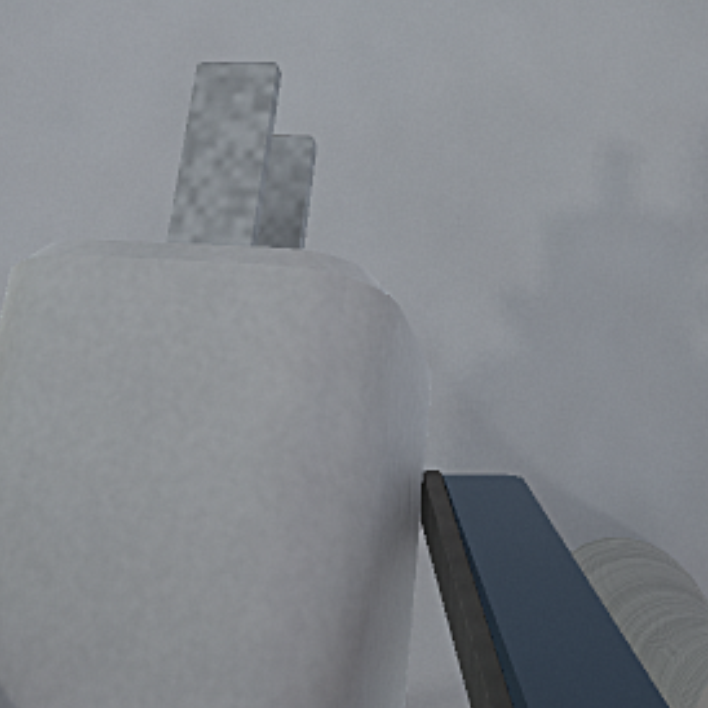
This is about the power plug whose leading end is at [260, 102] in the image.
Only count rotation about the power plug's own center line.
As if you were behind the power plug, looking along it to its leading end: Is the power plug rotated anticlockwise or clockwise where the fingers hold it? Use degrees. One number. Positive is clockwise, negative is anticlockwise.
-16

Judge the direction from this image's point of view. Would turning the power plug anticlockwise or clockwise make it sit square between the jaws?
Clockwise

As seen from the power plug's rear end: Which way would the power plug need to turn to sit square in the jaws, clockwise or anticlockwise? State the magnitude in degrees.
Clockwise, 16°

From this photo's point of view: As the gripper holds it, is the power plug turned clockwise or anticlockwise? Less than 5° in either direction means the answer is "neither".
Anticlockwise
